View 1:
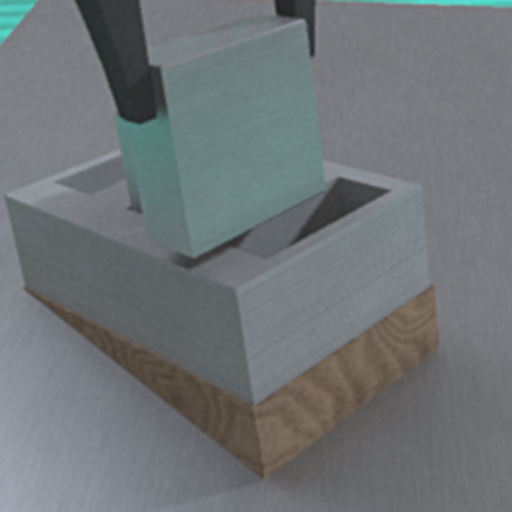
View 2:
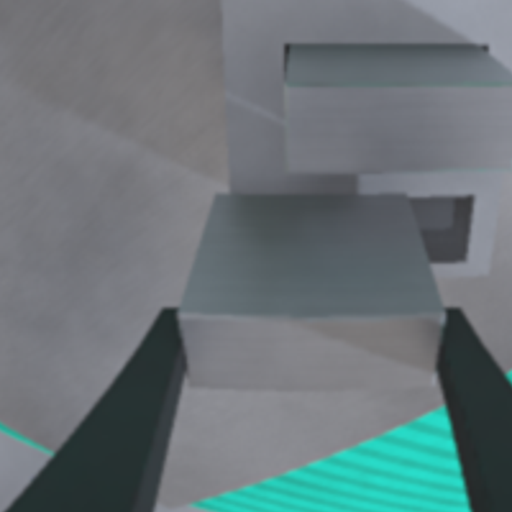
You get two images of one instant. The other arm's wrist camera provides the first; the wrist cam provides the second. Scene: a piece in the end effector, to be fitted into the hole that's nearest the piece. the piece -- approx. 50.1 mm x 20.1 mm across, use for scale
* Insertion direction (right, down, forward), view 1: [0.10, 0.94, 0.31]
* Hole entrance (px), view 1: (305, 214)
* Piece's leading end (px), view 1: (240, 215)
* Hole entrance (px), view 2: (380, 232)
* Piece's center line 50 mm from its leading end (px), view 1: (214, 46)
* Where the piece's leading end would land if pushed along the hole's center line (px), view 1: (243, 235)
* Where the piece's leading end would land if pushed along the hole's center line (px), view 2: (311, 215)
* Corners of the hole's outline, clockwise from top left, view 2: (286, 198), (475, 194), (466, 262), (287, 266)
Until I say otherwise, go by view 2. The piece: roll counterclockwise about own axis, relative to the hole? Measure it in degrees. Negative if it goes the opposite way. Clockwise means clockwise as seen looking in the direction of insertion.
0
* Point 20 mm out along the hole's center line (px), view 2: (388, 272)
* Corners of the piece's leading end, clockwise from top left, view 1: (151, 241), (279, 179), (323, 192), (193, 258)
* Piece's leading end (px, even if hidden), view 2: (311, 226)
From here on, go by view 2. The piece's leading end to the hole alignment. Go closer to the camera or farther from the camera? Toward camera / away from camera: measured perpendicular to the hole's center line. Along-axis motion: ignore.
Farther
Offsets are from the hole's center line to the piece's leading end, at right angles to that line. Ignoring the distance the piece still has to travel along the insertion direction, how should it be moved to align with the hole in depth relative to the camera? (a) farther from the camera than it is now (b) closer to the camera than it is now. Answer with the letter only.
a
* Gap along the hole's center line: 6 mm
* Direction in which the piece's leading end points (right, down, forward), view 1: [0.10, 0.94, 0.31]
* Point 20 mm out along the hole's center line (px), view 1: (297, 151)
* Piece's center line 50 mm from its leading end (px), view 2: (311, 350)
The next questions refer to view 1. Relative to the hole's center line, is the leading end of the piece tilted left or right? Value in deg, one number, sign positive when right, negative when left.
0
